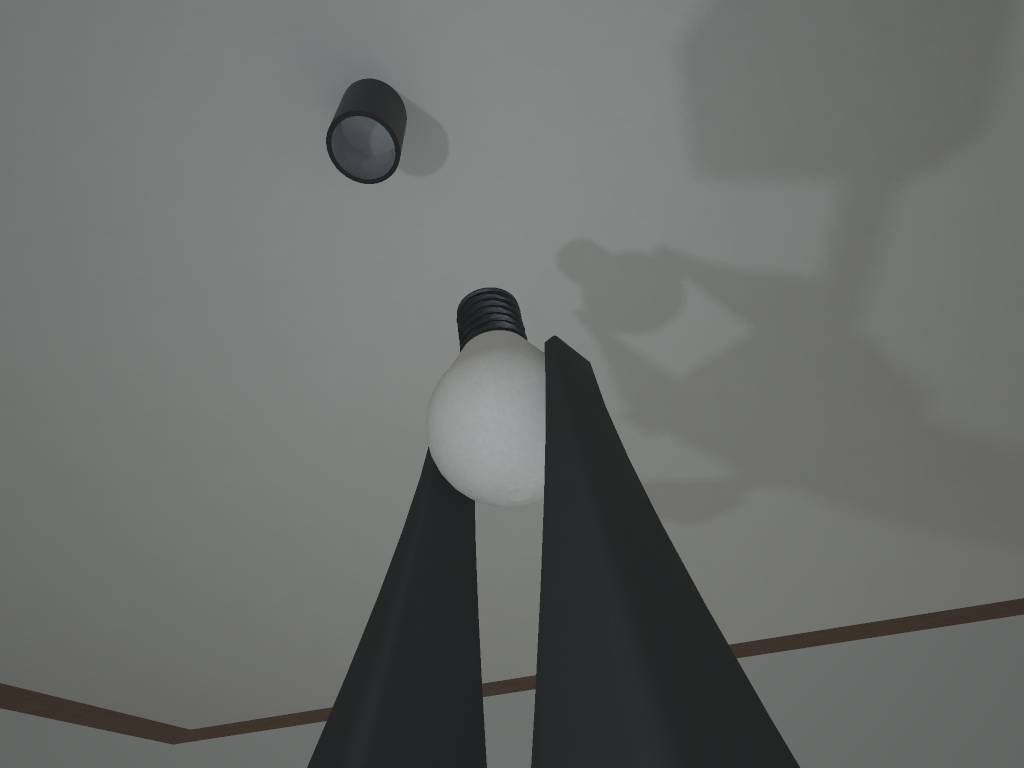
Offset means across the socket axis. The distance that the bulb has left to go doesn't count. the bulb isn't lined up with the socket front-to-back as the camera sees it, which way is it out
back, away from the camera
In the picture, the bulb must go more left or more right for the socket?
More left
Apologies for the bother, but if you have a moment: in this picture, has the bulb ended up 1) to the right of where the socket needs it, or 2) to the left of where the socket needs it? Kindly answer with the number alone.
1
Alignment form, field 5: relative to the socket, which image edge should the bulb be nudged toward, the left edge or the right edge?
Left edge
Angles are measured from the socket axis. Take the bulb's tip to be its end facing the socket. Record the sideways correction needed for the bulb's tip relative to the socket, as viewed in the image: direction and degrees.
Right, 4°
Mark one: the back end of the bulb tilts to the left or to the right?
right
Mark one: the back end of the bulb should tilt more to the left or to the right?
left
